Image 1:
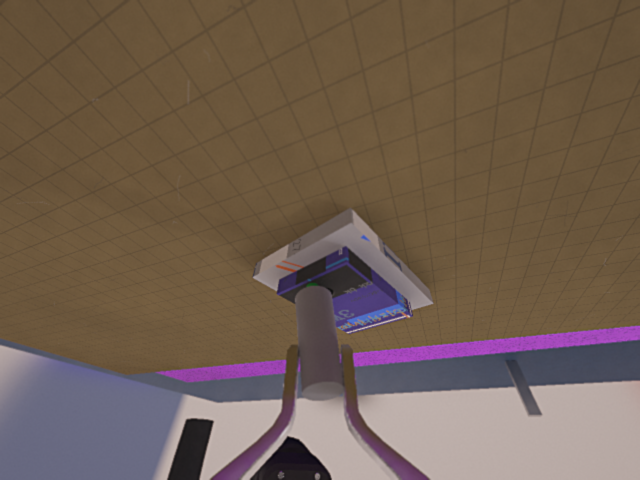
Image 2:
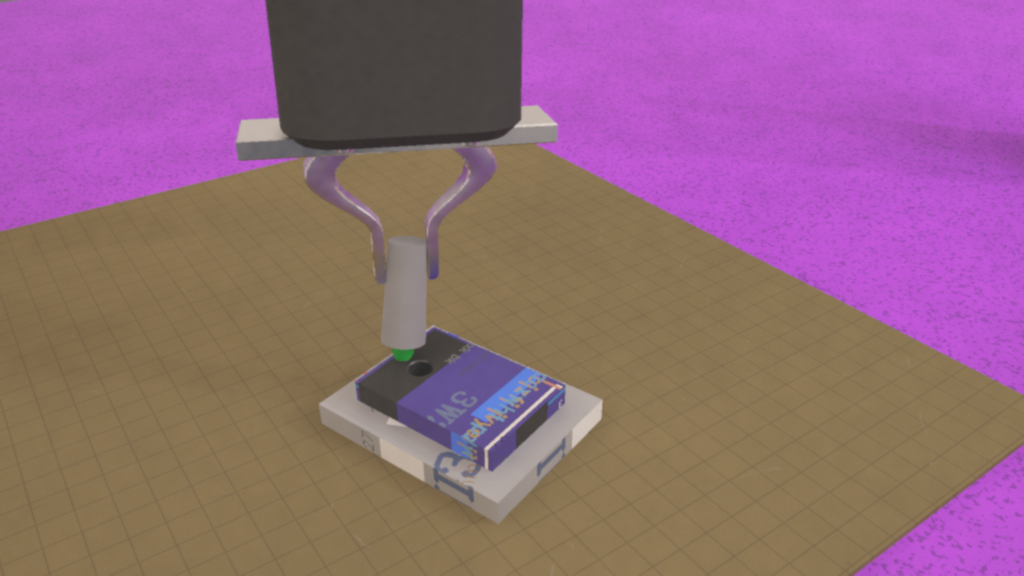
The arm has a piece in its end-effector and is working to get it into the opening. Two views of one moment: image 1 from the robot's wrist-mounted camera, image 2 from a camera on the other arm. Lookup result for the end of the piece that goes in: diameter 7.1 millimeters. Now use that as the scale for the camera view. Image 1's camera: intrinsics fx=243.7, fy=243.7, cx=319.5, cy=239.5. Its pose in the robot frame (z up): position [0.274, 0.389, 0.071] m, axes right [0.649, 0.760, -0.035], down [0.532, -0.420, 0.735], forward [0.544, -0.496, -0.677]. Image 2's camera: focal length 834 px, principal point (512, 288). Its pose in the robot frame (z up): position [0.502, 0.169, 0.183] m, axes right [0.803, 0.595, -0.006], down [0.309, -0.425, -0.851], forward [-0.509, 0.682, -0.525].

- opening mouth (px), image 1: (324, 293)
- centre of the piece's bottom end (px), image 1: (312, 286)
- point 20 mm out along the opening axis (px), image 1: (323, 339)
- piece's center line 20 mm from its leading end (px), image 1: (316, 328)
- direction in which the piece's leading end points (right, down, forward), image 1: [-0.10, -0.58, 0.80]
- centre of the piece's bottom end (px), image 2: (402, 358)
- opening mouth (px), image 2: (420, 368)
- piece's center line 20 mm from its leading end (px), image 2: (405, 301)
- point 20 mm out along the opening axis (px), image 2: (416, 317)
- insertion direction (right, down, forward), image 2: [0.01, 0.85, 0.53]
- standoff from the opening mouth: 0.07 cm
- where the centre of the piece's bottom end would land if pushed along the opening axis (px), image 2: (402, 359)
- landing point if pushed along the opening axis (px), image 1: (312, 285)
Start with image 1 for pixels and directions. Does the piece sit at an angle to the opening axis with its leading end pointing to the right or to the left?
left
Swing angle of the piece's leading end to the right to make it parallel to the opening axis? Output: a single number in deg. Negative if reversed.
7.5
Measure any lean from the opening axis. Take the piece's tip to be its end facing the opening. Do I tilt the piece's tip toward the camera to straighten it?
Yes.
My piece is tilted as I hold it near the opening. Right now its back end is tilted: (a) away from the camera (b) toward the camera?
b
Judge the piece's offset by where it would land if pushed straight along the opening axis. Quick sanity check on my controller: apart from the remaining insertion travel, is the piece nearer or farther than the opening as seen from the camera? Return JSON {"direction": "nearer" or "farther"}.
{"direction": "nearer"}
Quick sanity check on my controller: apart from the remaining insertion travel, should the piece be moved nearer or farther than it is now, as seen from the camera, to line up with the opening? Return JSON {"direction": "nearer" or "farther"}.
{"direction": "farther"}
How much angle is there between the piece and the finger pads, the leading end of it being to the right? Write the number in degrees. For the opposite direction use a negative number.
-5.8
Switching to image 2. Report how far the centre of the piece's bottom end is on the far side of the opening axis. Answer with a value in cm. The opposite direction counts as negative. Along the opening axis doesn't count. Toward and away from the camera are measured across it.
0.55
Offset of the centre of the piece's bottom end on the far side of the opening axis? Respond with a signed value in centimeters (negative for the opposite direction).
0.55
